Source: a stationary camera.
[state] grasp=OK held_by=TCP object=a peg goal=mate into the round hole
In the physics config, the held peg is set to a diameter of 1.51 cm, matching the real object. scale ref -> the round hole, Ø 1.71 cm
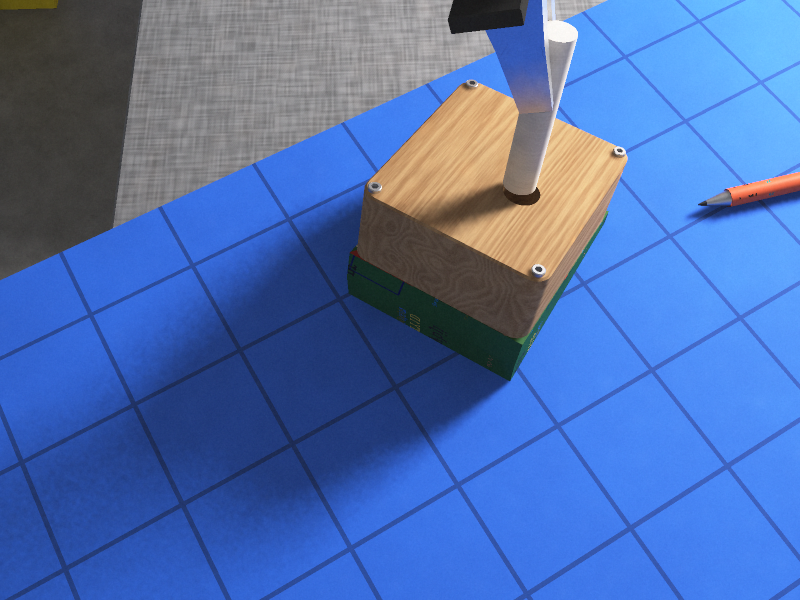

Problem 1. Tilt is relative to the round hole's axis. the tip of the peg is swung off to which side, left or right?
right
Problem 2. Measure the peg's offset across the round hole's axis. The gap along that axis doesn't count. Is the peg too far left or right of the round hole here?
left
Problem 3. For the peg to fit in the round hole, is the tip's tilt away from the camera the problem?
No
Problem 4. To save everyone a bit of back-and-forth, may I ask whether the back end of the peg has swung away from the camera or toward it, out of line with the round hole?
Away
